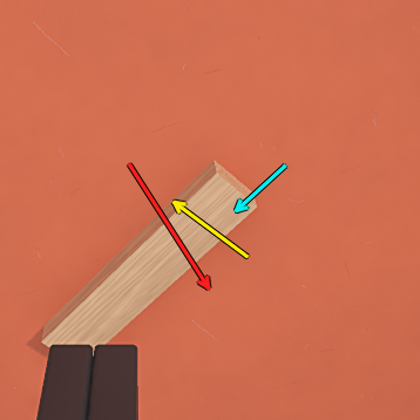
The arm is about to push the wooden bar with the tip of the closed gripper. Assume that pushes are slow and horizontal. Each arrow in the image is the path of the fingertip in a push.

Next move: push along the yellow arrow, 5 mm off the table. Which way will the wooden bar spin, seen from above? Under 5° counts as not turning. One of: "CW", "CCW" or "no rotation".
CCW

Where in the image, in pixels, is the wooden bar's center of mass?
(142, 270)

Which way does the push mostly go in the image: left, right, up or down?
left

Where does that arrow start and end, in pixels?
From (246, 256) to (174, 202)
